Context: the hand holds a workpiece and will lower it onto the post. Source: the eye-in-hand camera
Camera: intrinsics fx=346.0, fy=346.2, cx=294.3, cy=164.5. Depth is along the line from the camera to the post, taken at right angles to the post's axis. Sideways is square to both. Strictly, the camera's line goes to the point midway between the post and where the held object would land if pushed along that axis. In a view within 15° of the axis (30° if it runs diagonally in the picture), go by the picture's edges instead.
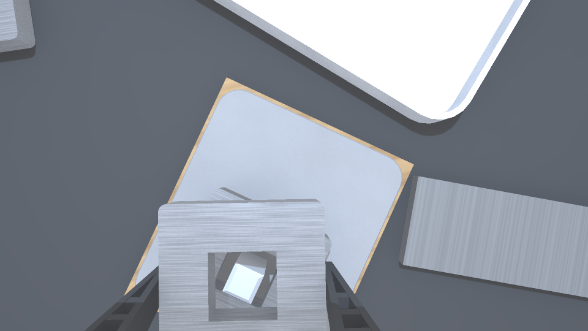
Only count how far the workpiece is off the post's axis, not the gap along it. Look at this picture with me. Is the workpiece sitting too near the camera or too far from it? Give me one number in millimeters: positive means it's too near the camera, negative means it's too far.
+5.1 mm
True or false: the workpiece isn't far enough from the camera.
True
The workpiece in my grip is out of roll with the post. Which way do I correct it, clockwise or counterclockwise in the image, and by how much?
Clockwise, by 26°.
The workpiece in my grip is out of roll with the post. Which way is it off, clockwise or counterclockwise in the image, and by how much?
Counterclockwise, by 26°.
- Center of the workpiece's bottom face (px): (246, 276)
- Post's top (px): (242, 284)
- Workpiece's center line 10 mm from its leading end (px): (242, 286)
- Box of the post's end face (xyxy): [226, 269, 258, 300]
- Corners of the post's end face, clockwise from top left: (236, 269), (258, 278), (248, 300), (226, 290)
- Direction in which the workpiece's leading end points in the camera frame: [-0.02, 0.01, 1.00]
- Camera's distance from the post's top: 12.9 cm
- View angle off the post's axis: 20°
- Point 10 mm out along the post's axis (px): (238, 295)
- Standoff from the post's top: 5.4 mm
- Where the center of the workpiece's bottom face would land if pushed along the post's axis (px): (248, 271)
